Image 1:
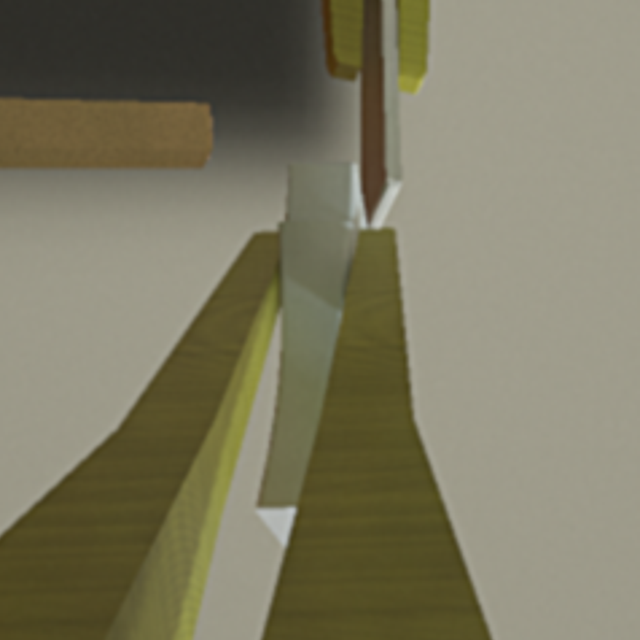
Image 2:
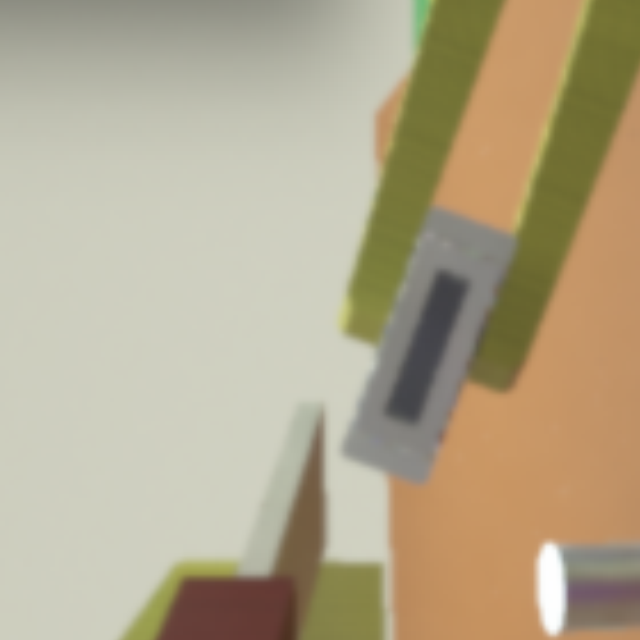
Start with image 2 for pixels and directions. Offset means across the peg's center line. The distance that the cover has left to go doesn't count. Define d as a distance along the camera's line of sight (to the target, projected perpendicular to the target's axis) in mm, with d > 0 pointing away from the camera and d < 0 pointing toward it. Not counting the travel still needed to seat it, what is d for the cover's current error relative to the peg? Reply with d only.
-12.9
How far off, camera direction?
12.9 mm too close to the camera.
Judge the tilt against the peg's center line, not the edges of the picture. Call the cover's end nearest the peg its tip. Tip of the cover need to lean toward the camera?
No
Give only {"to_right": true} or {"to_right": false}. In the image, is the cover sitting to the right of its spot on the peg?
{"to_right": true}
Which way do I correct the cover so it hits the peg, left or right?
left
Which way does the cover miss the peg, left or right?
right
